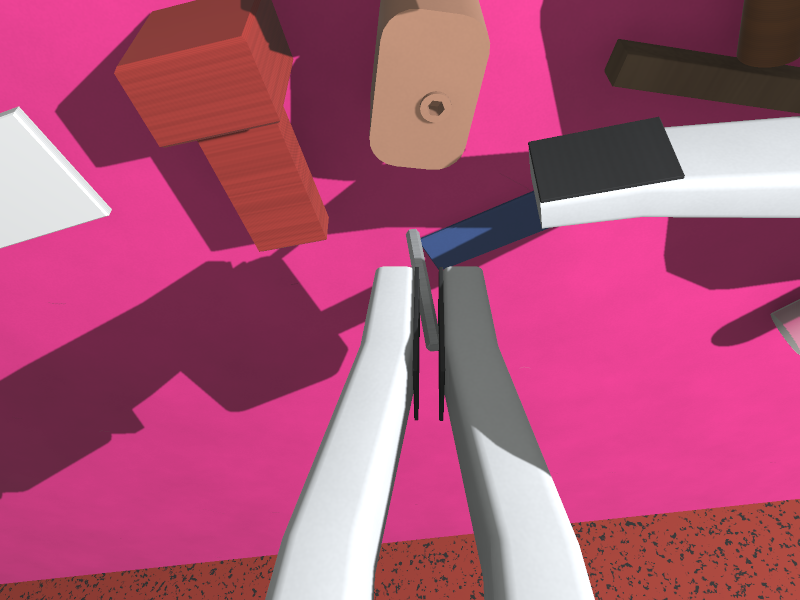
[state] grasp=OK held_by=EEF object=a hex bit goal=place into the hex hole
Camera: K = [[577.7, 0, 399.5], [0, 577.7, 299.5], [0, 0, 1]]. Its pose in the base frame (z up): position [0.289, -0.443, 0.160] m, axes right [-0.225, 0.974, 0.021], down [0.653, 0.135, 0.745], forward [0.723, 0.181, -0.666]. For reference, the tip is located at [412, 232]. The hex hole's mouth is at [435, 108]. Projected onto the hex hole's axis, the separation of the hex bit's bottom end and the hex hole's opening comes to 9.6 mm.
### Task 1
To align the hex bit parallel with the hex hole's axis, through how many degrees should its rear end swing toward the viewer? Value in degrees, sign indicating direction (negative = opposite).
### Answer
1
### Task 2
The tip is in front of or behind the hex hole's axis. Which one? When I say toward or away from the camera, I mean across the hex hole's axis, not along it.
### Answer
Behind
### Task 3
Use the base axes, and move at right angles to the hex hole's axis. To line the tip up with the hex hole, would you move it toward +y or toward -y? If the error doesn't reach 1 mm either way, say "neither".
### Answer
-y
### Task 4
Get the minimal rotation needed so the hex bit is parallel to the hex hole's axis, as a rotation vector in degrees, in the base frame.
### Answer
[5, 1, 0]
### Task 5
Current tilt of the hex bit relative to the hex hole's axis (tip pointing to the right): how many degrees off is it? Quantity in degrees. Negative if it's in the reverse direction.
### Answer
-5
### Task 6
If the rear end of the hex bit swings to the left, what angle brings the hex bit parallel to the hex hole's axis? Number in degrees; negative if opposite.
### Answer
5
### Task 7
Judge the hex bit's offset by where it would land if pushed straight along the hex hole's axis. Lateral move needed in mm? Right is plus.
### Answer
9 mm
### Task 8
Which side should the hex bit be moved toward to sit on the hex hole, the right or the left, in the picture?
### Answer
right
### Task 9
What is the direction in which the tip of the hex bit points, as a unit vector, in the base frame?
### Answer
[0.01, -0.09, -1.00]
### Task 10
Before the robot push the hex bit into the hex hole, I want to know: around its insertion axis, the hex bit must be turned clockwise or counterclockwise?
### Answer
Clockwise
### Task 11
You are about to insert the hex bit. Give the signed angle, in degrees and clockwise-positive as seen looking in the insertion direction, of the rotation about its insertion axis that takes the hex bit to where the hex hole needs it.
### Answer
+10°
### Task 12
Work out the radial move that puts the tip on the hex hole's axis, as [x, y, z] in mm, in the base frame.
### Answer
[-34.3, -2.0, 0.0]
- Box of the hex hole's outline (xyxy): [427, 100, 444, 115]
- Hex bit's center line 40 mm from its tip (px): [433, 343]
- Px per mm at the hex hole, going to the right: 3.9
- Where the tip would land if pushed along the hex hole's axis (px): [411, 211]
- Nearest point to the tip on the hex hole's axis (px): [438, 128]
